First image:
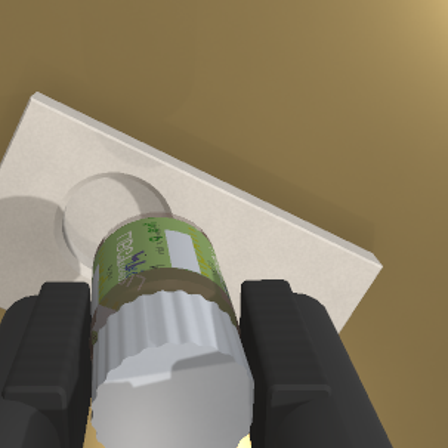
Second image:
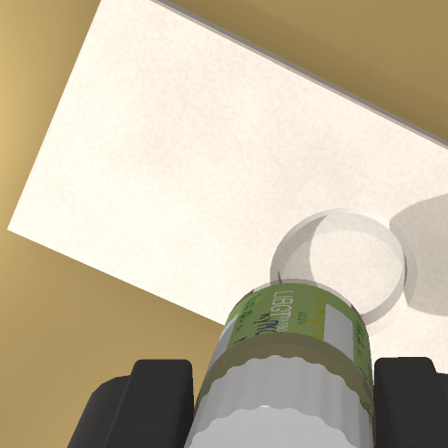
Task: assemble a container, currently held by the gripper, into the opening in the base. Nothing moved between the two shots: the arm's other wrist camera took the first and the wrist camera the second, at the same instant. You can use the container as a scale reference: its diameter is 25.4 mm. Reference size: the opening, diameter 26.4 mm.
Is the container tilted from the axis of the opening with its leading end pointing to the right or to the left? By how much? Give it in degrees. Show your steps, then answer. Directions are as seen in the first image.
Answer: Leading end at [154, 262]
30 mm back along its center line: [168, 364]
If it were straight, that would be at [151, 352]
The difference has a component of 18.7 px to the right
At about 6.31 px/mm, that's 18.7 / 6.31 = 3.0 mm
Its back end leans asin(3.0 / 30) = 6° that way, so its leading end points to the left
Answer: 6° left

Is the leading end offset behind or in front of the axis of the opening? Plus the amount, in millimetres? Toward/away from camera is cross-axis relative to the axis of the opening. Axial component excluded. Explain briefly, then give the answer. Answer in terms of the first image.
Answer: The first image: leading end at [154, 262], opening at [114, 229]
The second image: leading end at [295, 342], opening at [343, 276]
Let g be the gap along the axis, d the offset away from the first image's camera, and s the offset to the right in the first image
s ≈ 9.8 mm
In the first image it looks 5.1 mm out along the axis: 0.42 g + 0.9 d - 0.07 s = 5.1
In the second image it looks 9.5 mm out along the axis: 0.45 g - 0.85 d - 0.29 s = 9.5
Solving: g = 21.0 mm, d = -3.4 mm
Answer: 3.4 mm in front

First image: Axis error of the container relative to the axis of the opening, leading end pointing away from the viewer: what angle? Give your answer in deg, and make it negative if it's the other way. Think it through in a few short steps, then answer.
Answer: If it were straight, the container would be seen about 28° from end-on
It's seen about 32° from end-on
Its back end leans 32 - 28 = 4° away from the viewer, so its leading end points toward the viewer
Answer: -4

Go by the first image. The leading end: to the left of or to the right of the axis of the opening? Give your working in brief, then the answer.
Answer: Leading end at [154, 262], opening at [114, 229]
Gap along the axis ≈ 21.2 mm
Pushed straight in, it lands at [155, 221]
Its miss has a component of 39.8 px to the right
Scale that way ≈ 4.07 px/mm
Offset = 39.8 / 4.07 = 9.8 mm
Answer: right

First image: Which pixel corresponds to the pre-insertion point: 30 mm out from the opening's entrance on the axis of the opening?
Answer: [101, 294]

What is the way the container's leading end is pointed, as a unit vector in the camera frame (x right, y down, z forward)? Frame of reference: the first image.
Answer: [-0.08, -0.32, 0.94]

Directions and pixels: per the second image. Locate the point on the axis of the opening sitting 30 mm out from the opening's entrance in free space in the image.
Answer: [360, 360]

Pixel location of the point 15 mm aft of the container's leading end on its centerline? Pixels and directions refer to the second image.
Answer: [289, 388]

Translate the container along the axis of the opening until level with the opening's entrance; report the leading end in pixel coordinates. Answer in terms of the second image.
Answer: [293, 286]
